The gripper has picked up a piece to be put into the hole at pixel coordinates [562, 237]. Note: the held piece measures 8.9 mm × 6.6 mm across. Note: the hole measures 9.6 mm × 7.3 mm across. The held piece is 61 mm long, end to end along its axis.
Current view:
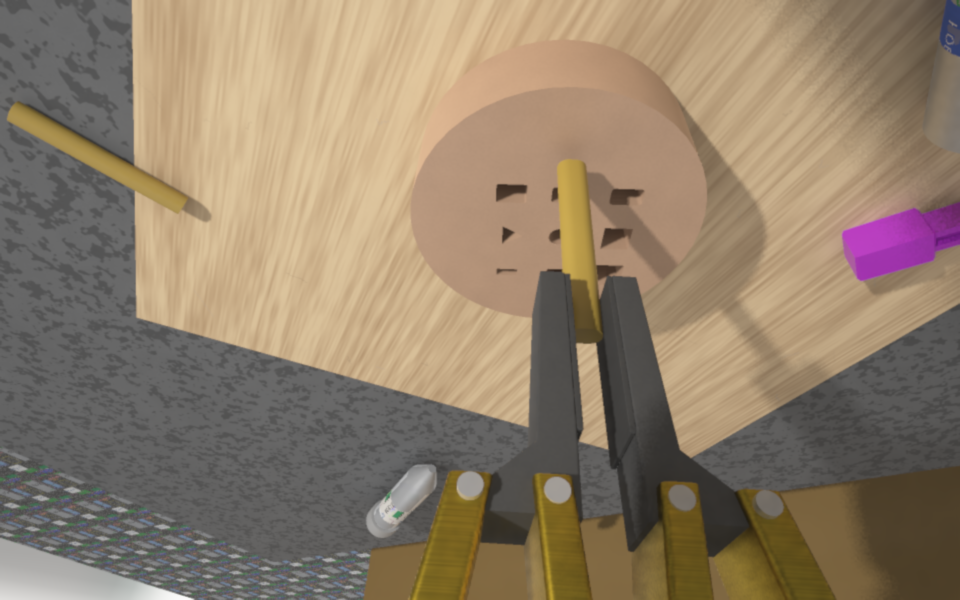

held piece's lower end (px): (571, 168)
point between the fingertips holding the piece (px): (582, 297)
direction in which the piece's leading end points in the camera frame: [0.05, -0.81, 0.58]
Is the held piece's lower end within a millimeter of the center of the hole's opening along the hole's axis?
no
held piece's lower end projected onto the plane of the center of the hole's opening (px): (570, 157)
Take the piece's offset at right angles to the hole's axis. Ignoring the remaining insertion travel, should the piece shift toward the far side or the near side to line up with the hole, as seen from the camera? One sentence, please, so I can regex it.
It should shift toward the far side.
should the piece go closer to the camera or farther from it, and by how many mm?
farther from the camera, 32.3 mm
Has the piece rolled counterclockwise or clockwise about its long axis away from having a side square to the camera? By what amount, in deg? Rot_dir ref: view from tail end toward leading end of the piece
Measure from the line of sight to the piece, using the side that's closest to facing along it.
clockwise, 14°
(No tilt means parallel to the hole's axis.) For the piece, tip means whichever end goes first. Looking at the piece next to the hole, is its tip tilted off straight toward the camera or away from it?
Its tip is tilted off toward the camera.
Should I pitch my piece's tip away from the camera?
Yes.
